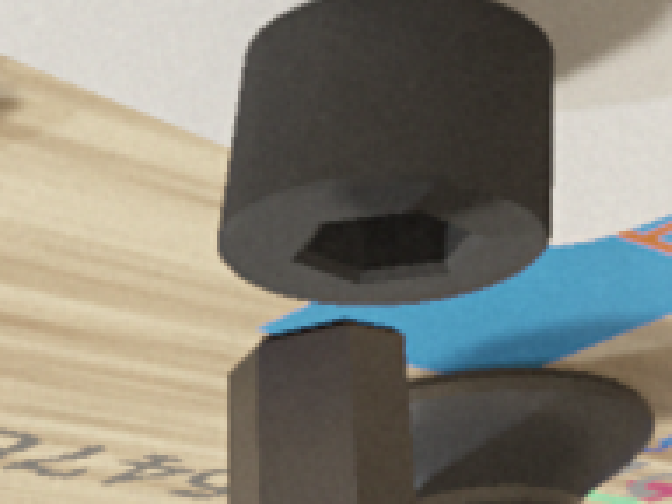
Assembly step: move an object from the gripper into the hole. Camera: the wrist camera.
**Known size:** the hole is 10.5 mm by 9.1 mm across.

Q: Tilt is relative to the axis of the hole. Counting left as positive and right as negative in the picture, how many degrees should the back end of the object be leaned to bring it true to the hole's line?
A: 8°
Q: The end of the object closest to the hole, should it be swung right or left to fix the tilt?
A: It should be swung right.
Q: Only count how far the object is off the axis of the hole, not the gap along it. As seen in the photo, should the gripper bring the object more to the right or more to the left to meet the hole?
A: It should bring it more to the right.
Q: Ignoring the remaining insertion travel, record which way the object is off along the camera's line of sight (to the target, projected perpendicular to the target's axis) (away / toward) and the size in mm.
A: Toward, 3.0 mm
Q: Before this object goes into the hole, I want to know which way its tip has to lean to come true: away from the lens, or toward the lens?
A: Away from the lens
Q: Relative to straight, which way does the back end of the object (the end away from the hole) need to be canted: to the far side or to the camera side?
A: Camera side
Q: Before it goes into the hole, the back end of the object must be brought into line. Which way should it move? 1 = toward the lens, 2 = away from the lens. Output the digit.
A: 1
